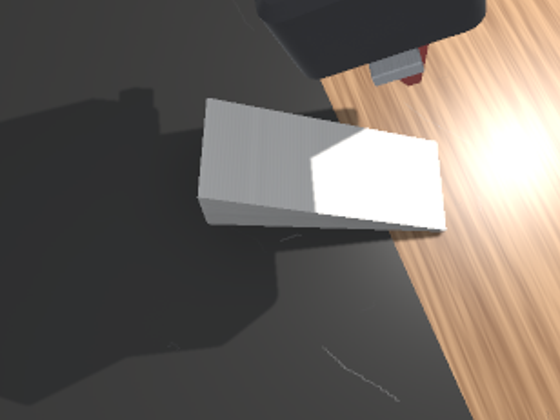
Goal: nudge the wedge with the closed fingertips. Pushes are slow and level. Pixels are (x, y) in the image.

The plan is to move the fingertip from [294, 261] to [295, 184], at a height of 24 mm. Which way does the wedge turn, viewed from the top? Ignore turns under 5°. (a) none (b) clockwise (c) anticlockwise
a
